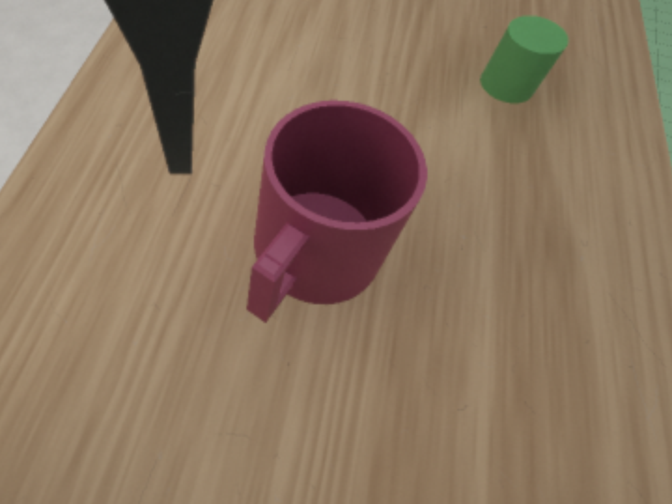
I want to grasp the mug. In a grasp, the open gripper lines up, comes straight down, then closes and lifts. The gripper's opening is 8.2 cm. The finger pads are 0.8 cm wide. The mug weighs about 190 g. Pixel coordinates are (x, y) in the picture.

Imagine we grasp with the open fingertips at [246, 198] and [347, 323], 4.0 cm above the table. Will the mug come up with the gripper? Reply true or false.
true
